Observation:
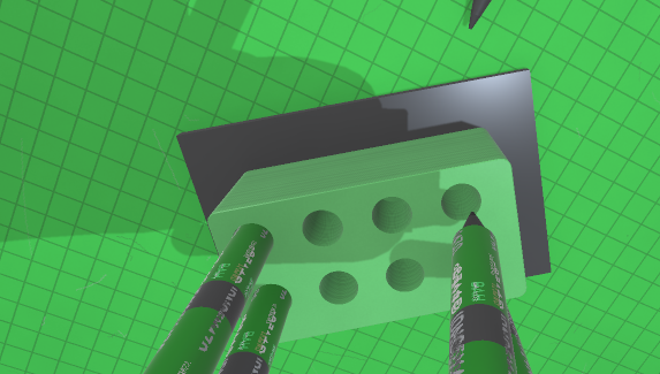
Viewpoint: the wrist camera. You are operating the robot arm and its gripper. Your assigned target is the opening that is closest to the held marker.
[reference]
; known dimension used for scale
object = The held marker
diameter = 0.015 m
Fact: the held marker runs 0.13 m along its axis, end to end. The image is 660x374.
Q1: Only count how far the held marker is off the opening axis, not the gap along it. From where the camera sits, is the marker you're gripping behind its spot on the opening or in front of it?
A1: Behind

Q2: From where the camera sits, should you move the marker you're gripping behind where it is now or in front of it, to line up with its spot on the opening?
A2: In front

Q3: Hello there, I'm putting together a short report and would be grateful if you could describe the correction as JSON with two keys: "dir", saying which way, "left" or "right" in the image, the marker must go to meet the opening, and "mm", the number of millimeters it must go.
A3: {"dir": "left", "mm": 3}

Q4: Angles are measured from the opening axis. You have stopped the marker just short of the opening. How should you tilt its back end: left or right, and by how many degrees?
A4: Right, 7.2°

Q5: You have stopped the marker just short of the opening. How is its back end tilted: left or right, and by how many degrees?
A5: Left, 7.2°

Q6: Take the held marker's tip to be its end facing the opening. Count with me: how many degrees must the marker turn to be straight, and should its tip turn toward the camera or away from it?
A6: 3.0 degrees, toward the camera.

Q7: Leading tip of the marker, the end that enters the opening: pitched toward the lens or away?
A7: Away

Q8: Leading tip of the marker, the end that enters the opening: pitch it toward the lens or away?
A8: Toward the lens
